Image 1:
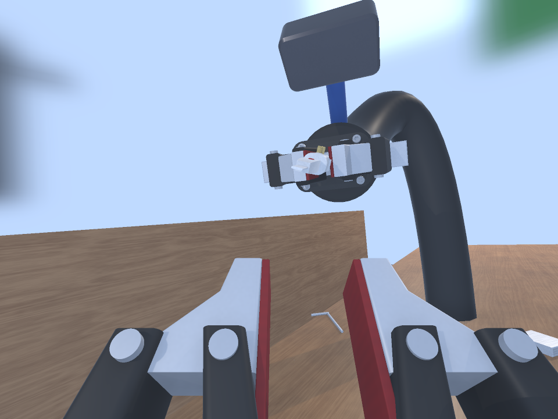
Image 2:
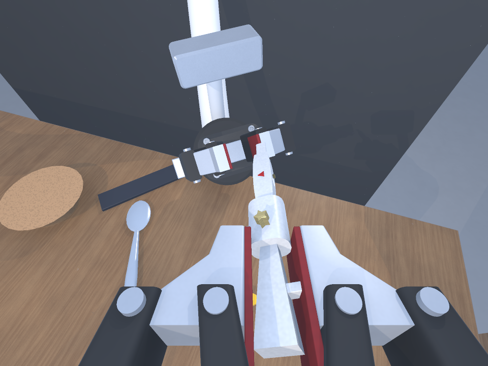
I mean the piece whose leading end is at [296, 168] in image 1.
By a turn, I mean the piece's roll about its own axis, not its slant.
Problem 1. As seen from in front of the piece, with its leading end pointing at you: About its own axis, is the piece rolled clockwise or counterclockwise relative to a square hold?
clockwise
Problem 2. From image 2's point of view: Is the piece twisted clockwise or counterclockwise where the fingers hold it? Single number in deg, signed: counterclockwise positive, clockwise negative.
19.8
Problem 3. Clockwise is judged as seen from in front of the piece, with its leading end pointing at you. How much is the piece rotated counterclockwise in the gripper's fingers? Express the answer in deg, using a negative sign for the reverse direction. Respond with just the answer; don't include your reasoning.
-19.8
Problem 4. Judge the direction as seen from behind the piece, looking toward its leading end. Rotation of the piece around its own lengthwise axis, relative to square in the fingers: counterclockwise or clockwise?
counterclockwise
